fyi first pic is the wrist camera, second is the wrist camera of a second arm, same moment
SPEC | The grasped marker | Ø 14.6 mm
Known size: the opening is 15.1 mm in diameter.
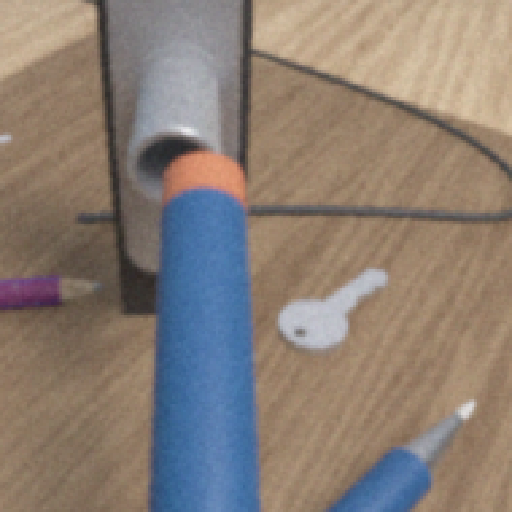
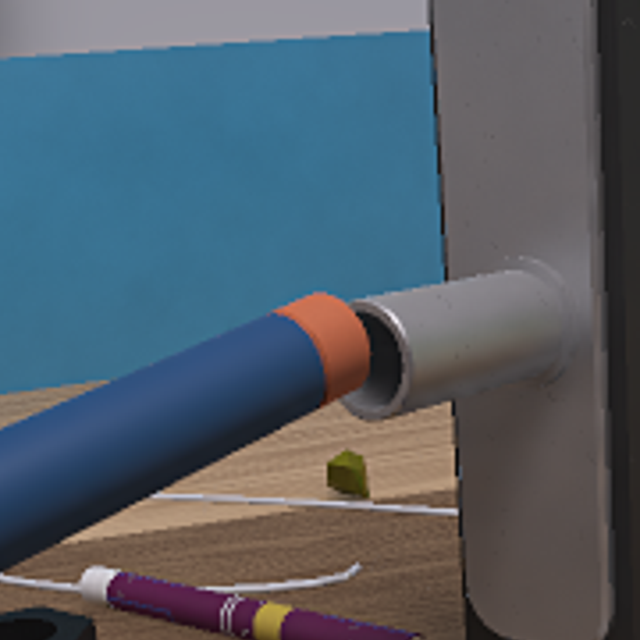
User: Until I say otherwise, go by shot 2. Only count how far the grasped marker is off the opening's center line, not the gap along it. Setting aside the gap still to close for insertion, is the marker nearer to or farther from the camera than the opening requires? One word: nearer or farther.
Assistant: nearer

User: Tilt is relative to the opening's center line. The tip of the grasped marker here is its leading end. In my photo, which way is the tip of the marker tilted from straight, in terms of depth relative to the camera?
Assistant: Toward the camera

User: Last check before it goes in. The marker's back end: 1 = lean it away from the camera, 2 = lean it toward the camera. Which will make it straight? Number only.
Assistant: 2

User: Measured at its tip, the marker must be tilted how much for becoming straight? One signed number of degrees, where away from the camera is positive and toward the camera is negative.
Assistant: +2°

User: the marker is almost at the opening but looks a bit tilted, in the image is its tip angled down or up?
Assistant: its tip is angled up.

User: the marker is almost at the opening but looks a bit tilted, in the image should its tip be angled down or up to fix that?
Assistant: its tip should be angled down.

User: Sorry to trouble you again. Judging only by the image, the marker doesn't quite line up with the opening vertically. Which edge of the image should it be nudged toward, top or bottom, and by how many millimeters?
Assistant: Bottom, 4 mm
